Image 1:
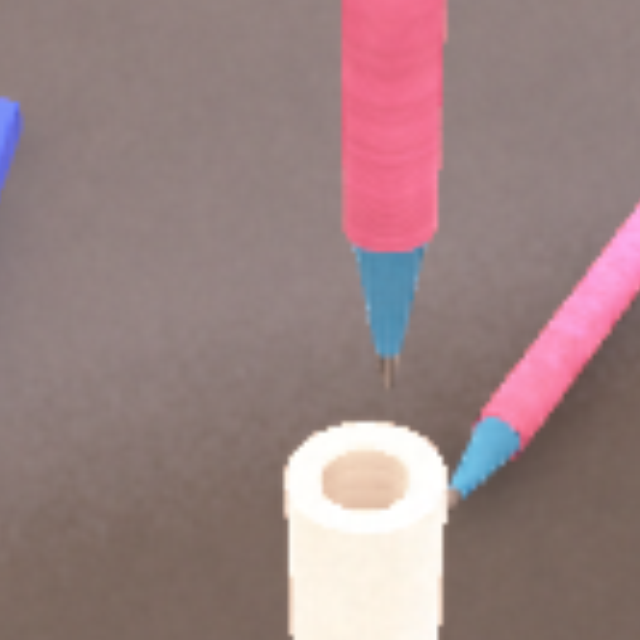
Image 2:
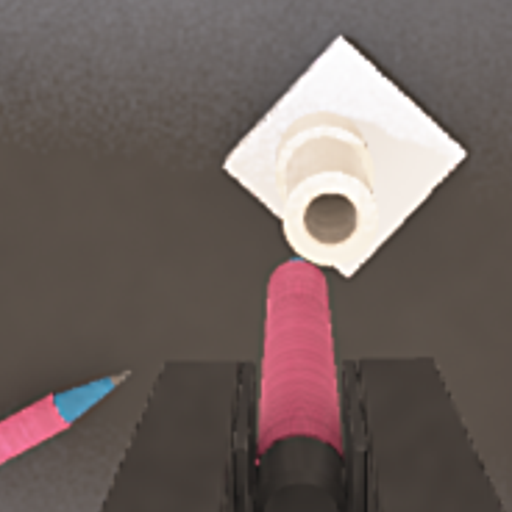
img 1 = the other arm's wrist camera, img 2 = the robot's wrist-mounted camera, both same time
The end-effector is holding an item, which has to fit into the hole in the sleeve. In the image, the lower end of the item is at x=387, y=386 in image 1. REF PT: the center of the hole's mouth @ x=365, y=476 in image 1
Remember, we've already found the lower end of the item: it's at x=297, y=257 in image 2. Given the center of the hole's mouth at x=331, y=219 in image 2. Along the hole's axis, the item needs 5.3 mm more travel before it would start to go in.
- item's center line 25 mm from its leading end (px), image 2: x=297, y=298
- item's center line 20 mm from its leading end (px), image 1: x=390, y=222
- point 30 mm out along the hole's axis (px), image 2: x=337, y=262
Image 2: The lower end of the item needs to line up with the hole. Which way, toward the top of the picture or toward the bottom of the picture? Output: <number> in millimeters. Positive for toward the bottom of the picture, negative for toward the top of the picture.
-5
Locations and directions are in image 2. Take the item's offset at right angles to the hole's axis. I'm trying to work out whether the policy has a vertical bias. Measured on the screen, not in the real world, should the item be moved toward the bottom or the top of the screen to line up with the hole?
Top
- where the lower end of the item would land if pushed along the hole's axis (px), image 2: x=297, y=249
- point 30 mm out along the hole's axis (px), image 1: x=366, y=230
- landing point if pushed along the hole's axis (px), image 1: x=387, y=425
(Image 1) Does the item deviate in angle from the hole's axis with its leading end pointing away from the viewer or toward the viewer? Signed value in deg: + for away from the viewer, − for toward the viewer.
0
